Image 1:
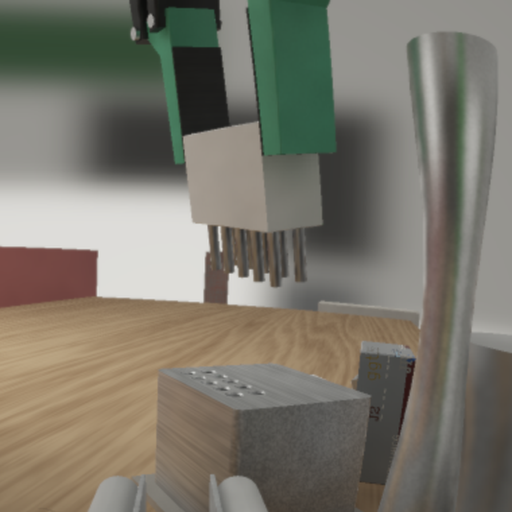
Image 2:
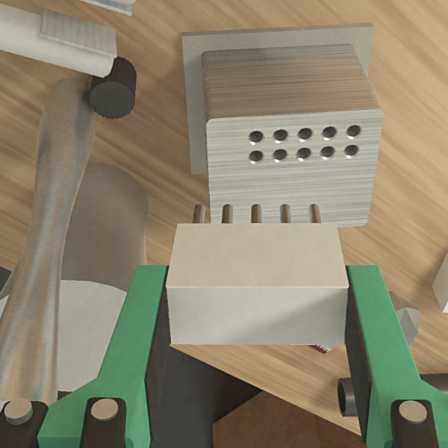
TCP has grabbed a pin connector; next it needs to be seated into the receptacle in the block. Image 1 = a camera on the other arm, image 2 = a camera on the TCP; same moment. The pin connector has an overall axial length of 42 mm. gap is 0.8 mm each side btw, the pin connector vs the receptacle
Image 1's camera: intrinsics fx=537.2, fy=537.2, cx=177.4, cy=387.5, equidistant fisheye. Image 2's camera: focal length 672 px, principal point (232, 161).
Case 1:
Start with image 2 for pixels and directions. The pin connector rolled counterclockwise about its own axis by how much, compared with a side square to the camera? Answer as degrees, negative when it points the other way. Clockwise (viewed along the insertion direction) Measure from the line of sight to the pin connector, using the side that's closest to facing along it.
0

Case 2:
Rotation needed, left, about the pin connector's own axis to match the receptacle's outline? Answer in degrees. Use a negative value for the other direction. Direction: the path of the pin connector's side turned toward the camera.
0

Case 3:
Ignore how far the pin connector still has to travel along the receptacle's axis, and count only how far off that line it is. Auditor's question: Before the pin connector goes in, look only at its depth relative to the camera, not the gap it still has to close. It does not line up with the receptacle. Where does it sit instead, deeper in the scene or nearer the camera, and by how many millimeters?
Nearer the camera, 5.0 mm

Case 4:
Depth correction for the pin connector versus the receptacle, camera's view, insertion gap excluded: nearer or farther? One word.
farther

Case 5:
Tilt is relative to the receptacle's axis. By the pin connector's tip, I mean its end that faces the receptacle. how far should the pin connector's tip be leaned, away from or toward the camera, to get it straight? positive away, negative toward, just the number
-13°

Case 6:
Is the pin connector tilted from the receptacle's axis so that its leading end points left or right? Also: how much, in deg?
4° right

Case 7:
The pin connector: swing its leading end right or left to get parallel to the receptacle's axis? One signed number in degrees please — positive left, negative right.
4

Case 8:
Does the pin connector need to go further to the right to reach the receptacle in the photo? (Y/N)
Y

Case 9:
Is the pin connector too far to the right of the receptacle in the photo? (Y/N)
N
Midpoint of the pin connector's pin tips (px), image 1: (255, 274)
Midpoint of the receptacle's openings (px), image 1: (220, 382)
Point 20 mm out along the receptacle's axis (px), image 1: (223, 321)
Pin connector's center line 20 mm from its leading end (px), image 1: (250, 204)
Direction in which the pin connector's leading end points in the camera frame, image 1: [0.11, 0.91, 0.40]
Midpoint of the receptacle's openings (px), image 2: (304, 144)
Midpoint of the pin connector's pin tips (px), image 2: (256, 220)
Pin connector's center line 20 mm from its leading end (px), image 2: (256, 261)
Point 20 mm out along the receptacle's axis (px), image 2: (315, 184)
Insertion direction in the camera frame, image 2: [-0.08, -0.62, 0.78]
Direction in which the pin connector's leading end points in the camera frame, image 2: [0.03, -0.45, 0.89]
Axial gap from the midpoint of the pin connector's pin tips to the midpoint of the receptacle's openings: 35.8 mm
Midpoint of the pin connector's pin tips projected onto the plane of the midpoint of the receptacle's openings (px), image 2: (244, 144)
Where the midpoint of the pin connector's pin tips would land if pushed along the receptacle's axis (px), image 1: (248, 396)

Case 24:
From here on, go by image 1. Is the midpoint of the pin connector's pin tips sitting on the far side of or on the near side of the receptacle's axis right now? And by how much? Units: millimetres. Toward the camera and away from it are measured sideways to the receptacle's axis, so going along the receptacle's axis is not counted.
17.6 mm to the near side

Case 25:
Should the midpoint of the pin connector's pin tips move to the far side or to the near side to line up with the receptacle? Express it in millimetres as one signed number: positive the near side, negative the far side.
-17.6
